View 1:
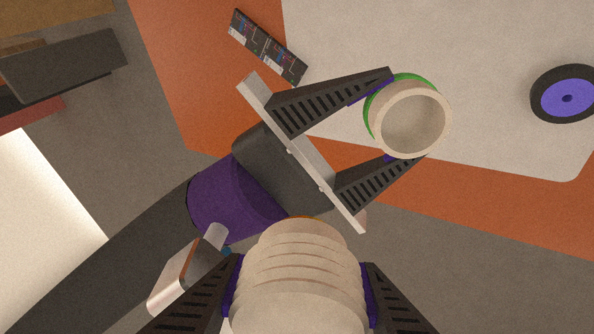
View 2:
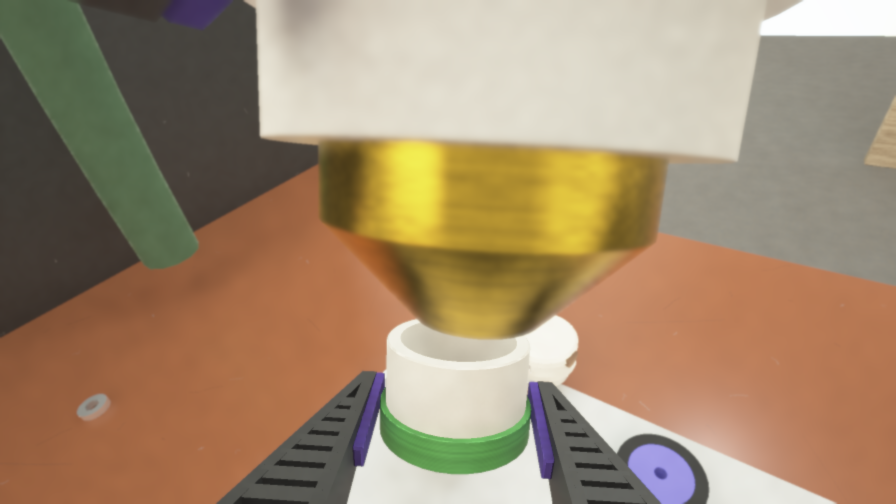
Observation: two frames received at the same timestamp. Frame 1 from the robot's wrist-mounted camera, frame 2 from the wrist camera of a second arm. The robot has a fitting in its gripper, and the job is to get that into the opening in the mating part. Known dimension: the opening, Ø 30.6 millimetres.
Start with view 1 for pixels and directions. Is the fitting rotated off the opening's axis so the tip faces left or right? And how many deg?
Right, 1.8°
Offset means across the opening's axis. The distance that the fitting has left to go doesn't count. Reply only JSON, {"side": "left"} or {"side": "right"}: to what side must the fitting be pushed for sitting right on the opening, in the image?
{"side": "right"}
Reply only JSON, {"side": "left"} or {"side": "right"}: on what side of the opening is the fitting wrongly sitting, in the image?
{"side": "left"}
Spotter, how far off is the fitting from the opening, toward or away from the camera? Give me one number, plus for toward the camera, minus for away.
-21.9 mm
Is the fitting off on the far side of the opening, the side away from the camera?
Yes
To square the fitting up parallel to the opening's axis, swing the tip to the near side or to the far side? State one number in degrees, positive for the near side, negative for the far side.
-1.2
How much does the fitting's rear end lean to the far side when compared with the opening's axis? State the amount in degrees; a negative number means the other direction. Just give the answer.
1.2
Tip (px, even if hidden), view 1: (303, 226)
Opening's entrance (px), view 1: (412, 125)
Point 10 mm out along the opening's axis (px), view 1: (419, 133)
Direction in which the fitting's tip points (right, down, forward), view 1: [0.06, -0.52, 0.85]
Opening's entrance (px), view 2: (458, 337)
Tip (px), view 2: (476, 314)
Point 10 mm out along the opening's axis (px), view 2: (460, 301)
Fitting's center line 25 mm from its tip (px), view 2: (495, 48)
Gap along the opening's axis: 27.7 mm
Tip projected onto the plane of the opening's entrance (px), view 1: (304, 193)
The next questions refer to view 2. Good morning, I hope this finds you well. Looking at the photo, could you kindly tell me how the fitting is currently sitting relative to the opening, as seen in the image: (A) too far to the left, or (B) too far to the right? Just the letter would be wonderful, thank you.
B
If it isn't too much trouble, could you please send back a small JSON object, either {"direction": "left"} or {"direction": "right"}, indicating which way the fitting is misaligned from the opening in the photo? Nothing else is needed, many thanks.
{"direction": "right"}
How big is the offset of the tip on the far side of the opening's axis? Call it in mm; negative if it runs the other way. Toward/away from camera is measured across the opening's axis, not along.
-66.7
